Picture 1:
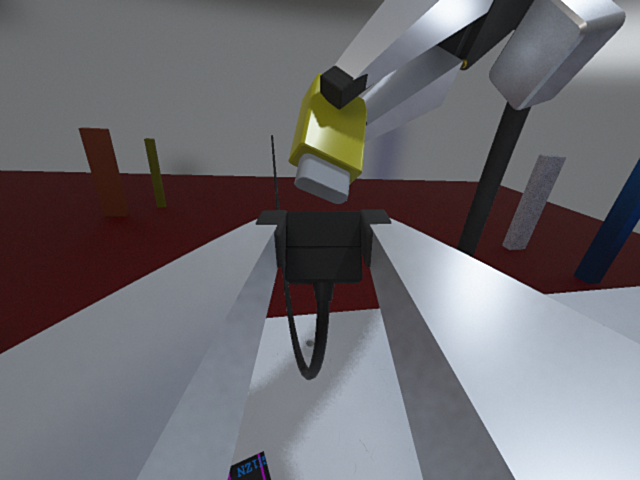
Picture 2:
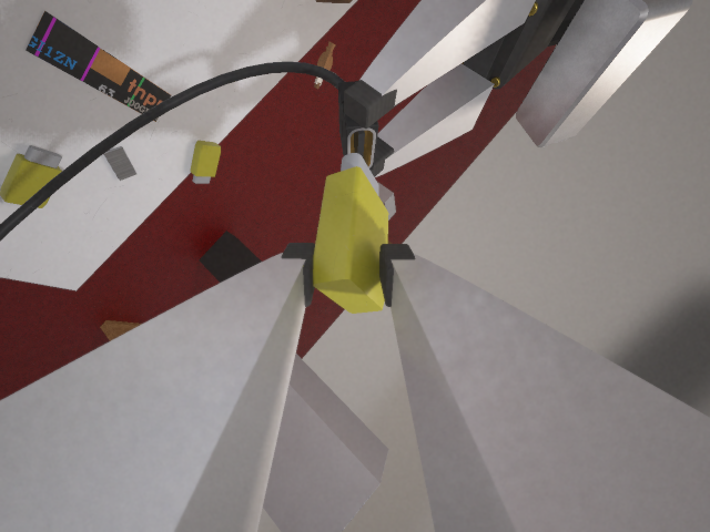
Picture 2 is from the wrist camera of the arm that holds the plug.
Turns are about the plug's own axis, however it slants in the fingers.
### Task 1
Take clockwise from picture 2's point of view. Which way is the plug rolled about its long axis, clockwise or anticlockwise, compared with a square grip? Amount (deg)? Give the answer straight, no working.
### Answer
anticlockwise, 28 deg
